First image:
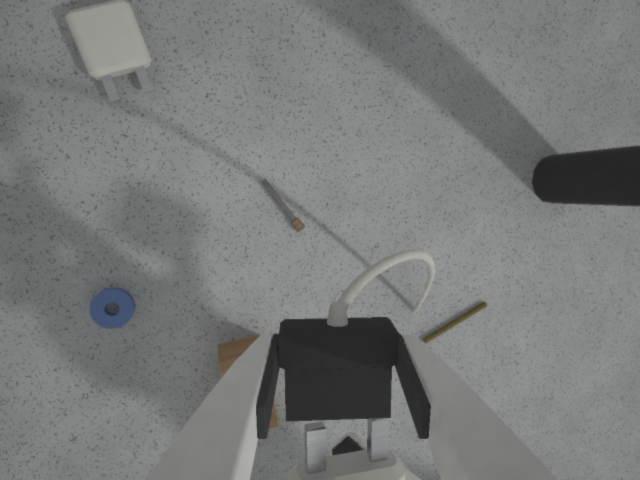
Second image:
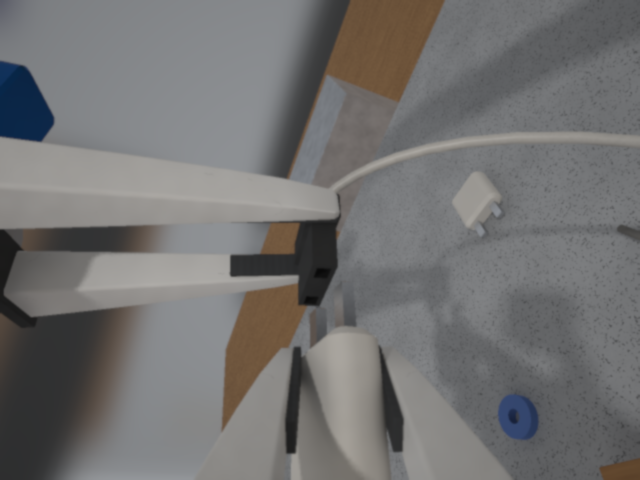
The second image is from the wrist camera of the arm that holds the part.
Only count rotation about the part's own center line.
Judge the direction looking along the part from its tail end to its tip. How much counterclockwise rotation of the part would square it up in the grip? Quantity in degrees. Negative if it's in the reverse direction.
21.9
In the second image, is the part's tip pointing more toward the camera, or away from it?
away
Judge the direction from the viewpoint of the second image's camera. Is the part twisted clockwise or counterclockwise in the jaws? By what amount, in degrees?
clockwise, 21.9°
